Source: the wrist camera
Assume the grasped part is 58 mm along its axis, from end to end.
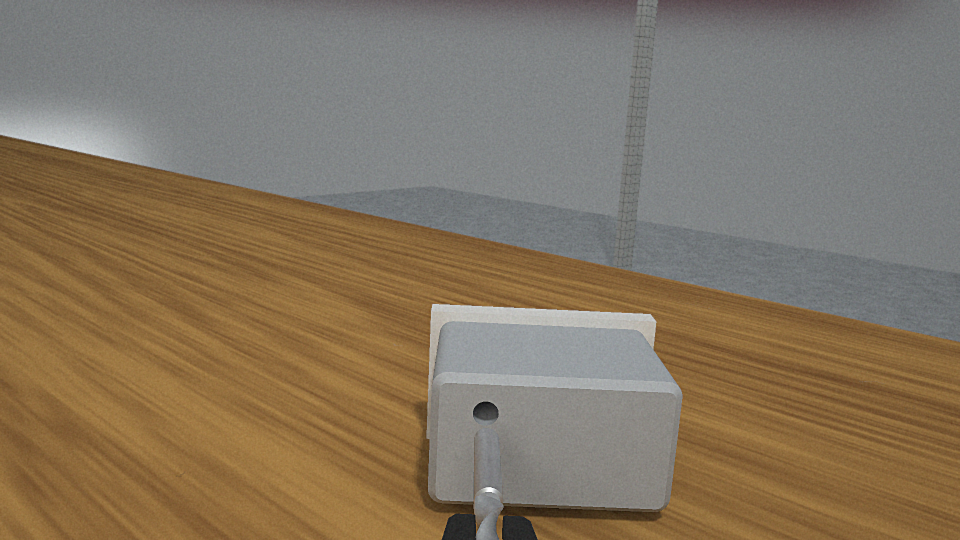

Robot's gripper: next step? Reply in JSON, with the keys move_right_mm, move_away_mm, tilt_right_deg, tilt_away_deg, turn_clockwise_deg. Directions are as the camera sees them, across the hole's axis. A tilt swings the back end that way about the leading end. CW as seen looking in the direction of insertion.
{"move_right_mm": 0.0, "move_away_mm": 0.2, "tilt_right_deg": 0, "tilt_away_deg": 0, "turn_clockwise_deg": 0}
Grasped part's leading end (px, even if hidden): [486, 438]
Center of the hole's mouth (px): [485, 413]
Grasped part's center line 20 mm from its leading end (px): [487, 485]
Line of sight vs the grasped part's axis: 26°
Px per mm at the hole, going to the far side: 4.0
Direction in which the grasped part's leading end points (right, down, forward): [-0.01, -0.23, 0.97]
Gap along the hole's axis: 13 mm
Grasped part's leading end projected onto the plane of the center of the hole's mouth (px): [485, 412]
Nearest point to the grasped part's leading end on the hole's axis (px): [486, 439]
